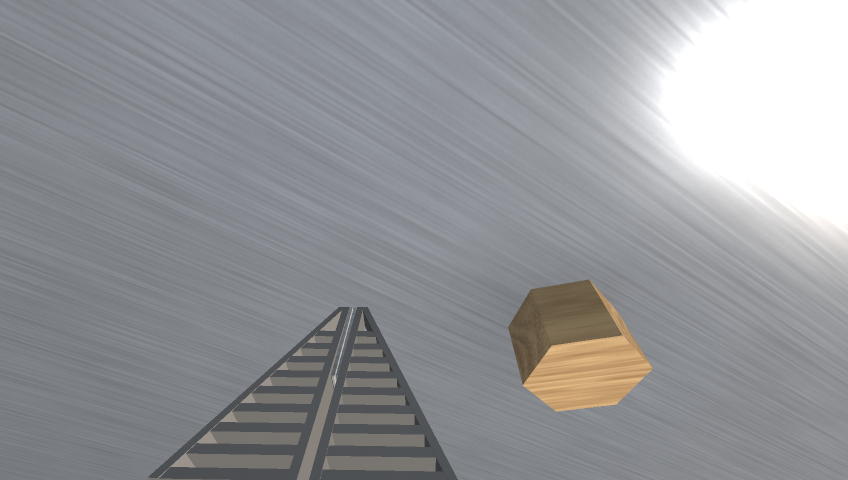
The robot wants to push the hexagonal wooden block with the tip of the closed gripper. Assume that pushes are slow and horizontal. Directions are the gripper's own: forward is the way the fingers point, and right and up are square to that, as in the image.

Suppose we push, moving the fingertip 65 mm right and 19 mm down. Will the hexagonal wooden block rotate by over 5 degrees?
No.
